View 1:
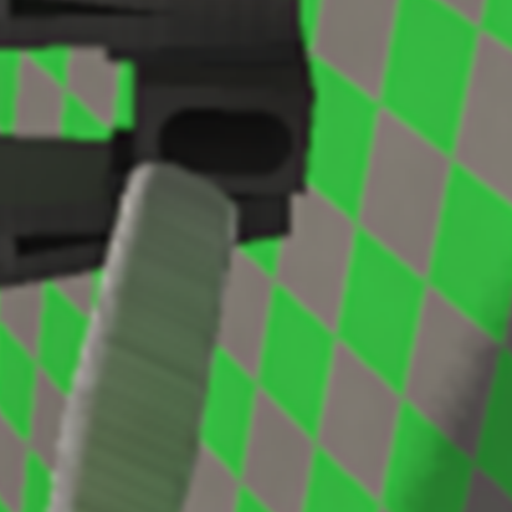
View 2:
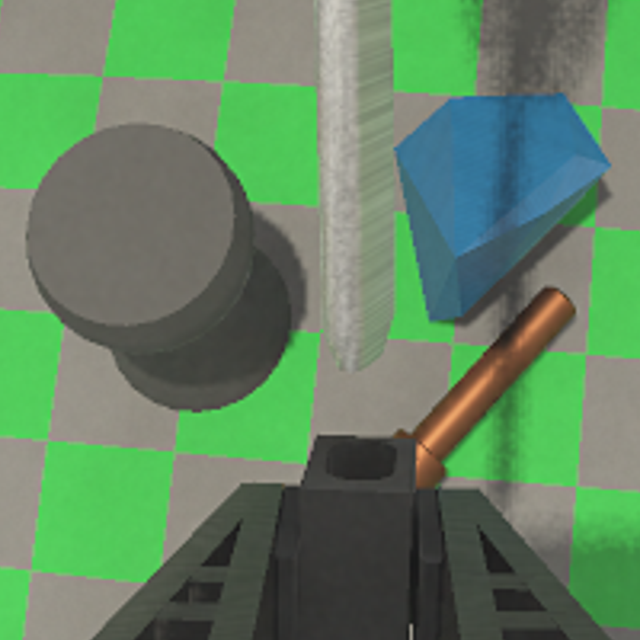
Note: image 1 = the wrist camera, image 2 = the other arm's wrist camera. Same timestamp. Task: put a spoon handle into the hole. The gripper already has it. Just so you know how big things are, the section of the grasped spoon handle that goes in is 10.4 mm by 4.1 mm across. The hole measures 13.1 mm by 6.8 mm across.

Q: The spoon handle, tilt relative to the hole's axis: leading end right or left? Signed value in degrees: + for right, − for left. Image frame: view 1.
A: +6.2

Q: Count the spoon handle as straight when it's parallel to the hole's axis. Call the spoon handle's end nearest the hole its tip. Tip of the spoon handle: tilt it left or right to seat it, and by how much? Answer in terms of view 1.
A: Left by 6.2°

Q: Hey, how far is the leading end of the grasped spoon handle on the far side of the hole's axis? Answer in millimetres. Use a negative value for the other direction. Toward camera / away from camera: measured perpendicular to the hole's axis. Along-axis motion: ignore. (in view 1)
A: -1

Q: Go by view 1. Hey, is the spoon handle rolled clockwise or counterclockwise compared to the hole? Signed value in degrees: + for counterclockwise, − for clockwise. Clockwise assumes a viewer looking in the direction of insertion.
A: -21.2

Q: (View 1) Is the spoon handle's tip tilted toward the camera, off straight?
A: No.

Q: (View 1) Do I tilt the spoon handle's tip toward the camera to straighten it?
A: Yes.

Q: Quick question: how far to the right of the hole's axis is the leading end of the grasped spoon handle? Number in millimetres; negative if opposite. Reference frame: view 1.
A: -4
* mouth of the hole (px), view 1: (224, 142)
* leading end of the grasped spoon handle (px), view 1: (187, 185)
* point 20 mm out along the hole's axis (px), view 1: (235, 230)
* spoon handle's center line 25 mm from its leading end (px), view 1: (163, 294)
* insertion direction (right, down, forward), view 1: [0.00, -0.57, 0.82]
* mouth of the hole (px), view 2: (361, 459)
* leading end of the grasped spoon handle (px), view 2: (360, 360)
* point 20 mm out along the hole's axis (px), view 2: (367, 256)
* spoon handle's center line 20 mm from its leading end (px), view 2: (356, 150)
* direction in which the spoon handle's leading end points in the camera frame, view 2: [0.01, 0.92, 0.38]
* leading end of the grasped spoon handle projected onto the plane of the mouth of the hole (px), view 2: (357, 472)
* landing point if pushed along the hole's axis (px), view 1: (183, 139)
